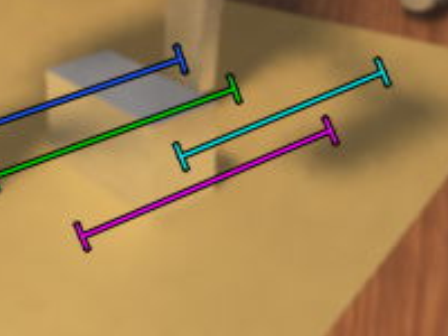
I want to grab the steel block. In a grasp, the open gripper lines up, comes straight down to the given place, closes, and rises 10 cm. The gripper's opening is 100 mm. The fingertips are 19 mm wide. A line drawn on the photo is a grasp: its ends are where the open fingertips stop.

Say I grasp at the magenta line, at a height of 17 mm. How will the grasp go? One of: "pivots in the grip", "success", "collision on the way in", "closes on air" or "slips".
closes on air
